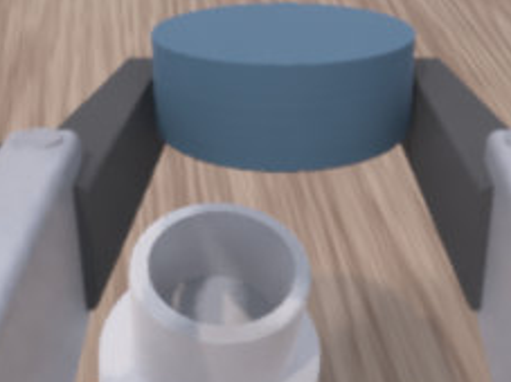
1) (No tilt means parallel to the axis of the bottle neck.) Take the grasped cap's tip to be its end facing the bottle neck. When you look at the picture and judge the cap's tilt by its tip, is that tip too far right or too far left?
The tip is too far right.
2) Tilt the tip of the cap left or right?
Left
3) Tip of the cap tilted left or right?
Right
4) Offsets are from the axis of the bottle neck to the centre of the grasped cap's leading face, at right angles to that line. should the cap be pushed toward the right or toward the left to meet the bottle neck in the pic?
toward the left
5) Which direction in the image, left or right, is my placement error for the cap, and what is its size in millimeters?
Right, 5.8 mm
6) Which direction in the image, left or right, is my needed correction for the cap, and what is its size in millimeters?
Left, 5.8 mm
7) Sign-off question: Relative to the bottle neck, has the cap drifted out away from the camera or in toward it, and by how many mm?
Out away from the camera, 1.0 mm
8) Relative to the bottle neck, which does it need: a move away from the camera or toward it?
toward
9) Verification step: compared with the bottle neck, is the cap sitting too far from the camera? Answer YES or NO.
YES
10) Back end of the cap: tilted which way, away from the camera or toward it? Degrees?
Away from the camera, 16°
